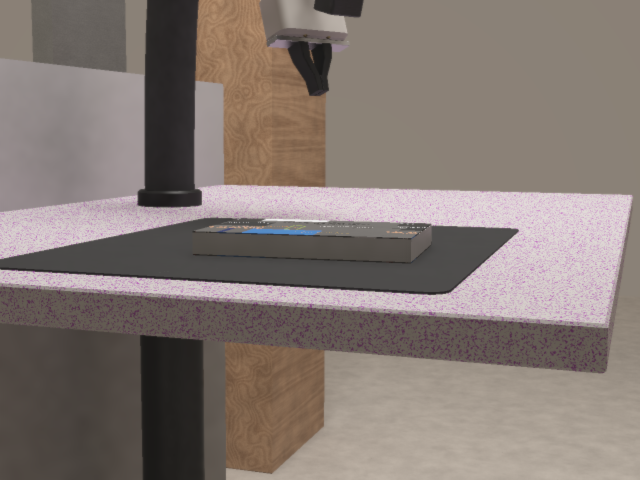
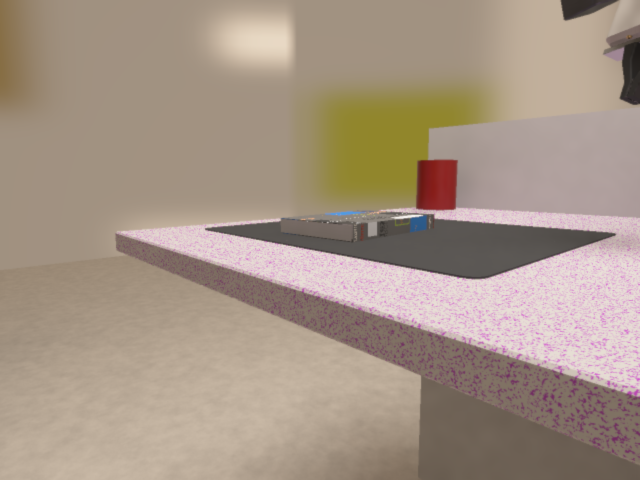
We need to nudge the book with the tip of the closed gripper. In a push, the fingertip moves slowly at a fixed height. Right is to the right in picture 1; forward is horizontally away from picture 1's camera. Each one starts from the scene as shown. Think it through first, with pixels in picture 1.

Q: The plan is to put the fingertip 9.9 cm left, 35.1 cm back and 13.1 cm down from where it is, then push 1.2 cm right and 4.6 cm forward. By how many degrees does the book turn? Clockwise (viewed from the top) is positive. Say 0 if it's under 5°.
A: Center of mass: (317, 238)
Path: (195, 238) to (216, 232)
Looking along the push, its line passes 8.1 cm left of the center of mass.
Pushing on the left turns it clockwise.
Answer: 16

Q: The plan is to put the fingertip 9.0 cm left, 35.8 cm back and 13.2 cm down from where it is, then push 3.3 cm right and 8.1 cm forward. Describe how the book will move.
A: Center of mass: (317, 238)
Path: (206, 241) to (254, 231)
Looking along the push, its line passes 5.8 cm left of the center of mass.
Pushing on the left turns it clockwise.
Answer: It slides, and turns clockwise by about 30° (seen from above).

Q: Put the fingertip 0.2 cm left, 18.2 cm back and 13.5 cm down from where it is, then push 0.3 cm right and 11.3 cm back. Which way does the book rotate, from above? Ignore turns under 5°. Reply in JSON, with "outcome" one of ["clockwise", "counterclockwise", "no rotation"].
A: Center of mass: (317, 238)
Path: (315, 224) to (319, 237)
Looking along the push, its line passes 0.1 cm left of the center of mass.
That leaves almost no lever to turn it.
Answer: {"outcome": "no rotation"}

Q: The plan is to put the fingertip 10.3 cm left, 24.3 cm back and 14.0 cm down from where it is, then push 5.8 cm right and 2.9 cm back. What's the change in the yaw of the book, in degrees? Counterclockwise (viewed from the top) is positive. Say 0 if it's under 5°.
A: Center of mass: (317, 238)
Path: (206, 235) to (267, 238)
Looking along the push, its line passes 0.1 cm right of the center of mass.
That leaves almost no lever to turn it.
Answer: 0

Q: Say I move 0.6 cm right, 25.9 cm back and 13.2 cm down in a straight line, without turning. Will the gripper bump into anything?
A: Path of the gripper's tip: (319, 93) to (325, 229)
Height above the table: 14.7 cm to 1.4 cm
After 27.3 cm, a finger hits the book at (320, 220).
Answer: Yes.
